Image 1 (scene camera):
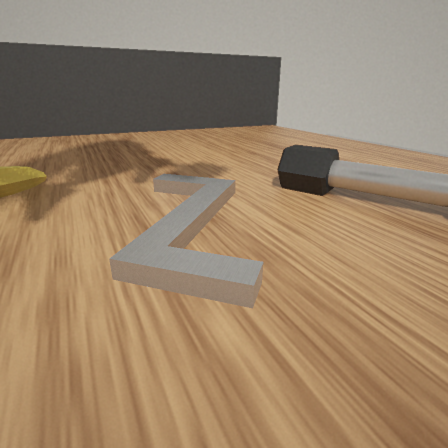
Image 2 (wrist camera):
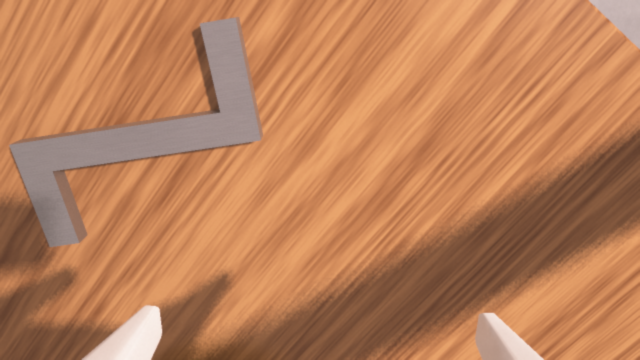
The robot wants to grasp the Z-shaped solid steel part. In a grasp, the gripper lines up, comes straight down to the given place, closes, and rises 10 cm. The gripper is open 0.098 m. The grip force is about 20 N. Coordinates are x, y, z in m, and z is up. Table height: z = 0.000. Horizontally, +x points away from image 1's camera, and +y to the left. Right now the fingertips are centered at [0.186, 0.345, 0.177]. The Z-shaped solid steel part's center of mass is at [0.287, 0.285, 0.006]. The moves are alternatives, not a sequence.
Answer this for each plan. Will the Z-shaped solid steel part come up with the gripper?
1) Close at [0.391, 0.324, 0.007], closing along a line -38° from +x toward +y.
No
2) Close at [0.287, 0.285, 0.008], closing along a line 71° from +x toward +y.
Yes
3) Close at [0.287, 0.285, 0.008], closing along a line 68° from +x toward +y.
Yes
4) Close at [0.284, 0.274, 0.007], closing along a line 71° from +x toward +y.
Yes
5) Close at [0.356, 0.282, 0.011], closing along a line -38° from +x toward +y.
No
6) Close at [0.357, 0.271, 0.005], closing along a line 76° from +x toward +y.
No
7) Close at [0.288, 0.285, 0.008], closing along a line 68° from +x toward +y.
Yes
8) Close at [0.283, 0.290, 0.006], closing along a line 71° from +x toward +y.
Yes
